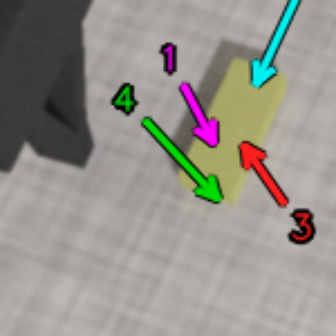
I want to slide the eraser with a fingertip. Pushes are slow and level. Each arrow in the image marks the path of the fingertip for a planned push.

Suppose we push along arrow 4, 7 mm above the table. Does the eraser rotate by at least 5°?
Yes
